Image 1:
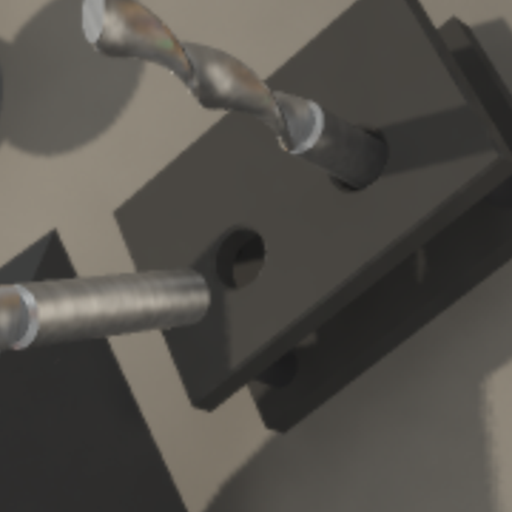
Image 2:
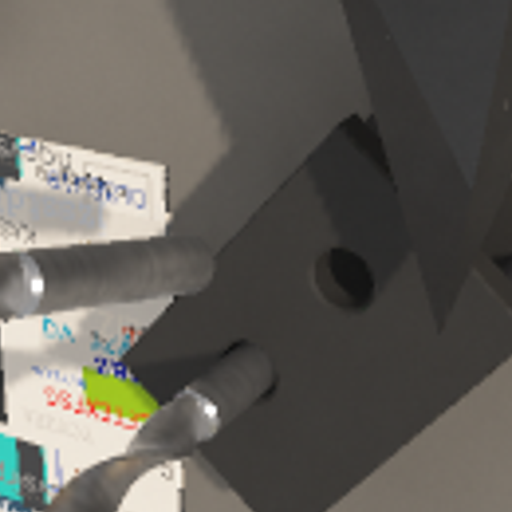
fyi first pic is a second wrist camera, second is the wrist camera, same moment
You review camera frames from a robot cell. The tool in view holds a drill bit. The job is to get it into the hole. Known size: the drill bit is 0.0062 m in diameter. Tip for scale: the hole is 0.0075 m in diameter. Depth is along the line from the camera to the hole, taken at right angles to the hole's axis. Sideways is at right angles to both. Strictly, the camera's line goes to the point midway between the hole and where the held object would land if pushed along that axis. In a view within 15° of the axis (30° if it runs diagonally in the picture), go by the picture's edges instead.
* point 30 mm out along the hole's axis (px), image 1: [65, 185]
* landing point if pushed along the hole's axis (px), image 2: [270, 210]
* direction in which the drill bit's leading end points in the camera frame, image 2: [0.56, -0.02, 0.83]
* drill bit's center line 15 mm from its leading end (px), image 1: [97, 306]
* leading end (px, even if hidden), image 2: [193, 262]
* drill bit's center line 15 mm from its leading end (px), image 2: [100, 274]
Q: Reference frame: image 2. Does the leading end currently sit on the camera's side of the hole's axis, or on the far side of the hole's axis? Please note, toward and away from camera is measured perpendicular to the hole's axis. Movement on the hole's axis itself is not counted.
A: far side
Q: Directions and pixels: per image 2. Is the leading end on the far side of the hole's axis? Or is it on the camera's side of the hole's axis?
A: far side
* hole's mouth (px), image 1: [237, 257]
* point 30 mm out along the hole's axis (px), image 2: [195, 400]
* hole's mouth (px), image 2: [341, 280]
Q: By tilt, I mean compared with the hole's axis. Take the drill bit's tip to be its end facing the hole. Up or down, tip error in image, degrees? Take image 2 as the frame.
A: Down 16°
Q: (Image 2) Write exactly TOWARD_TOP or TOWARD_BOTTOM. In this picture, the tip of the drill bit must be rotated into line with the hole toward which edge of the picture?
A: TOWARD_TOP
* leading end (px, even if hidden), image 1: [190, 295]
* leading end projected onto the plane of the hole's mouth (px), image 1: [275, 327]
